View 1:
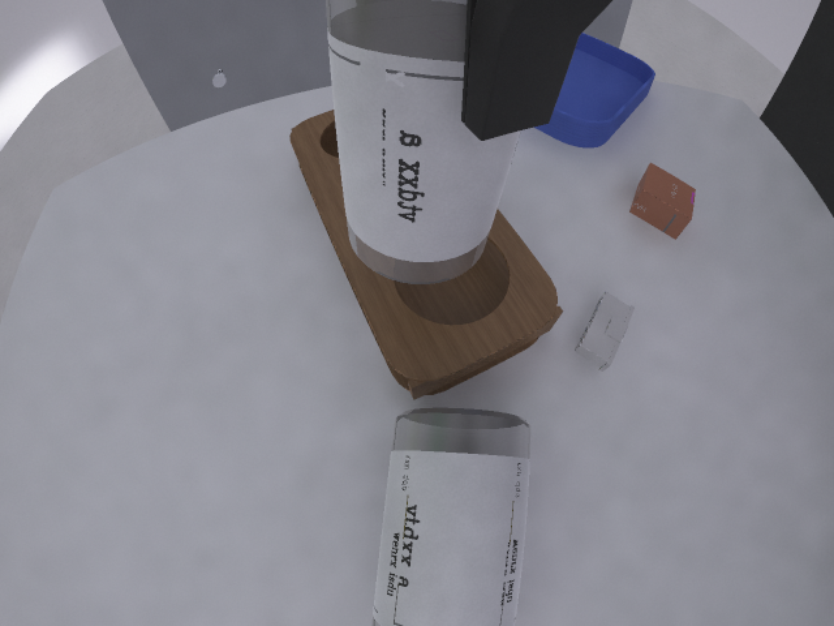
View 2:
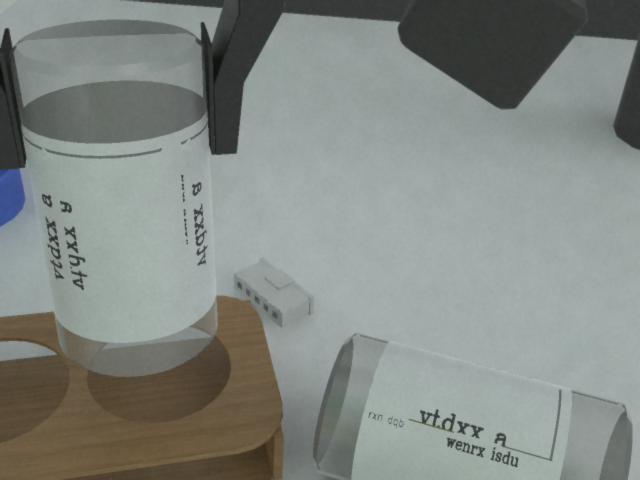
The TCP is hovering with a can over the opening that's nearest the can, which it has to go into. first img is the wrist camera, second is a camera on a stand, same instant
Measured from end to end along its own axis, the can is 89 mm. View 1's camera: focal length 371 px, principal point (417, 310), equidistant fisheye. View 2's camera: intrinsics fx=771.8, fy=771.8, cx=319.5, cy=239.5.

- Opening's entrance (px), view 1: (451, 271)
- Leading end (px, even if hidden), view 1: (417, 230)
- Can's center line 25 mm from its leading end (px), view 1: (422, 174)
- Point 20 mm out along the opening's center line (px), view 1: (454, 242)
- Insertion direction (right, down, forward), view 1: [0.04, 0.44, 0.90]
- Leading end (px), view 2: (140, 331)
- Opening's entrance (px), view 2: (159, 368)
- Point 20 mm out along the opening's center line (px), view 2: (155, 324)
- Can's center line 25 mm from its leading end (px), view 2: (132, 261)
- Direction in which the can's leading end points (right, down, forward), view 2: [-0.02, 0.87, 0.49]
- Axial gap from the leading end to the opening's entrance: 29 mm
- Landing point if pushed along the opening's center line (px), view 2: (147, 396)
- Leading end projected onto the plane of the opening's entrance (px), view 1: (420, 273)
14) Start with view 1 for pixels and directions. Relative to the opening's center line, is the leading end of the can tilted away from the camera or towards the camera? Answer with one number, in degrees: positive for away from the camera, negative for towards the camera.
-3
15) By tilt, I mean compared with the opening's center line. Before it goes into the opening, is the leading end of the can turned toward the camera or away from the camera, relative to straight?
toward
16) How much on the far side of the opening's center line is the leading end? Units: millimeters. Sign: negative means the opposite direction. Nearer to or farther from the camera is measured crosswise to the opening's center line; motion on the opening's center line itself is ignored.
-1
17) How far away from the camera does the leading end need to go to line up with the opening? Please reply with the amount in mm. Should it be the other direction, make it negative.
1
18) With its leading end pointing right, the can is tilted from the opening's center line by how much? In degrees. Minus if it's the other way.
-5
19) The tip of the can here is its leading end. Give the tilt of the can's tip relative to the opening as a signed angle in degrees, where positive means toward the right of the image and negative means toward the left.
-5°
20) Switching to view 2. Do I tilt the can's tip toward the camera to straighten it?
No.
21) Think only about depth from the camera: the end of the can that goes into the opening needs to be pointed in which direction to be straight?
Away from the camera
